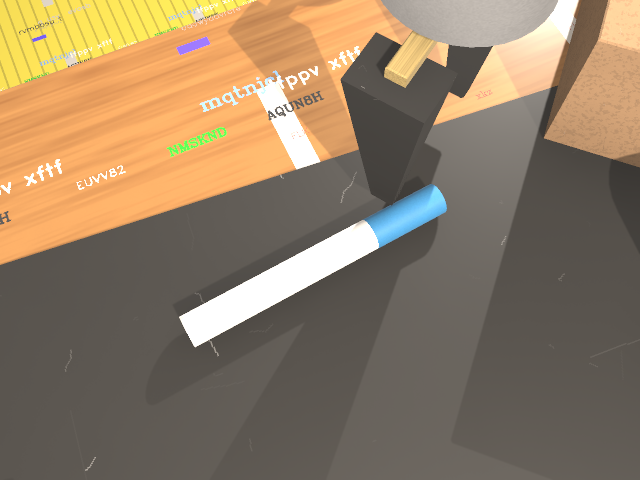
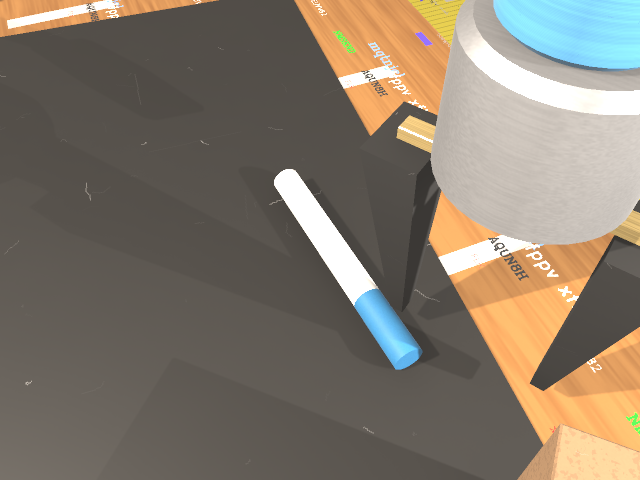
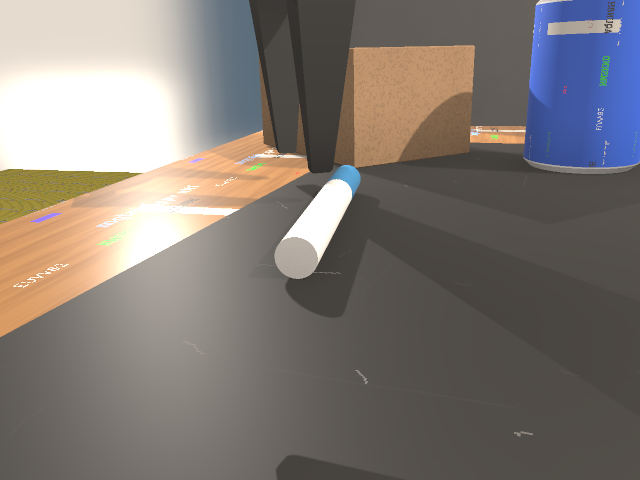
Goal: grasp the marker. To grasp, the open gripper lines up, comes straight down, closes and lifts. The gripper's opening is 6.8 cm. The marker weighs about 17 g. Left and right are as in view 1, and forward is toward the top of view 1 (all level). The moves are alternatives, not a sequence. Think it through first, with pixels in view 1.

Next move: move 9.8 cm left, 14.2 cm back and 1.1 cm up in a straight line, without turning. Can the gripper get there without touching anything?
Path of the gripper's tip: [421, 141] to [208, 421]
Height above the table: 1.7 cm to 2.8 cm
Nothing is in the way.
Answer: Yes.

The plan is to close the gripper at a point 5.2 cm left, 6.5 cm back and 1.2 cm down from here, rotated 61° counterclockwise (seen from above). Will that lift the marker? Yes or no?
Open fingertips: [287, 213] and [354, 327]
Their height above the table: 0.5 cm
Way in: clear.
The fingers overlap it by 1.1 cm from their tips.
Width at the pads: 1.5 cm
Once gripped, the pads press on it head-on.
Weight: about 17 g
Center of mass: [317, 262], 0.0 cm horizontally from the middle of where it's gripped
The pads can hold that.
Answer: Yes
